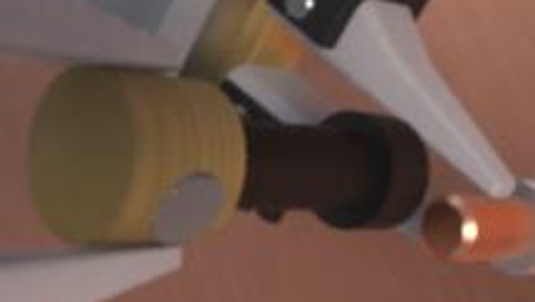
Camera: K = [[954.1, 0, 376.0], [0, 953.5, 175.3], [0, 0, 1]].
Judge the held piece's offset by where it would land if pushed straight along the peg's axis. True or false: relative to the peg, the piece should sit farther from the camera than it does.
False
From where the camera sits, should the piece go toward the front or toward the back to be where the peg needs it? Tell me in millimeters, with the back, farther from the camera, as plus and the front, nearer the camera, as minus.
-12.1 mm
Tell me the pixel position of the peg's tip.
[442, 228]
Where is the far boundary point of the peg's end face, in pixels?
[420, 227]
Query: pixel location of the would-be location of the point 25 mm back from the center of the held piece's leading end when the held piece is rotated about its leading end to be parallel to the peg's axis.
[281, 166]
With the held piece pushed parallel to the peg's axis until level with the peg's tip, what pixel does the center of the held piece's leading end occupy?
[384, 172]
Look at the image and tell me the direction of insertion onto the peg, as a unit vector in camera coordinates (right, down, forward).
[0.62, 0.03, 0.79]
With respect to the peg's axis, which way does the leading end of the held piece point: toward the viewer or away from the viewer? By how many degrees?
0°
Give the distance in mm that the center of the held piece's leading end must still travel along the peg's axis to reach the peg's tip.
0.2 mm
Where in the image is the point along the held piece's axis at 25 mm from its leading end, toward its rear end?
[281, 166]
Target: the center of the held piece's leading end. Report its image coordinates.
[383, 172]
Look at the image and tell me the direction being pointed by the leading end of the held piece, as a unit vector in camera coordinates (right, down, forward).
[0.62, 0.03, 0.79]
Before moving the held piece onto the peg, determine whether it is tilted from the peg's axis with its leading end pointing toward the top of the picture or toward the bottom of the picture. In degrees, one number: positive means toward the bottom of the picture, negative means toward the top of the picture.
0
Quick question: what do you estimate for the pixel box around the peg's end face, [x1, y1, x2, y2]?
[420, 201, 464, 254]
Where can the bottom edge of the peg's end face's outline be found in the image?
[441, 254]
